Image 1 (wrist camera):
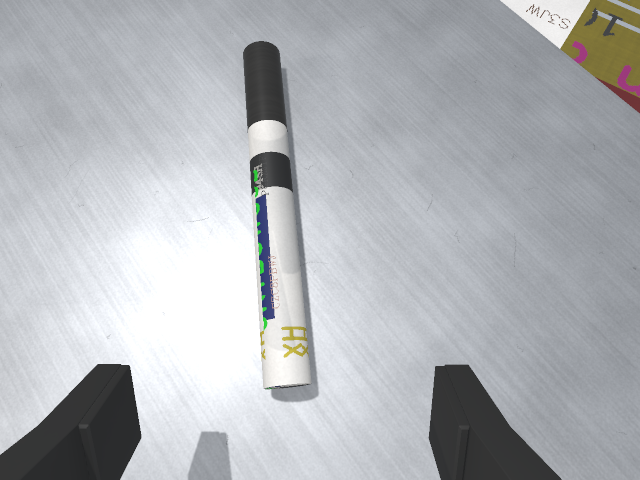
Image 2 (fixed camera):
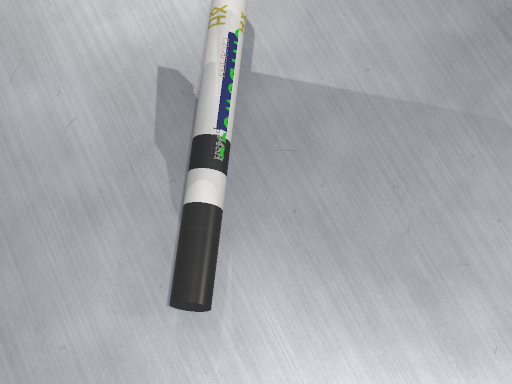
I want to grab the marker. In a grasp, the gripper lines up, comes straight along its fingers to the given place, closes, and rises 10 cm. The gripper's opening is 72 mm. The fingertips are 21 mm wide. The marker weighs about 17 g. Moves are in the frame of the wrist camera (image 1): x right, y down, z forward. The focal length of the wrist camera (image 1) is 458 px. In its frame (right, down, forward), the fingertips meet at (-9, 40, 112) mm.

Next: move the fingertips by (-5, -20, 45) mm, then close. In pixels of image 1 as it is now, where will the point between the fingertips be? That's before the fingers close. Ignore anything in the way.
(280, 298)

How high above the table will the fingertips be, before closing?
14 mm

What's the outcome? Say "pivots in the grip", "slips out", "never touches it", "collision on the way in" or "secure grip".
secure grip
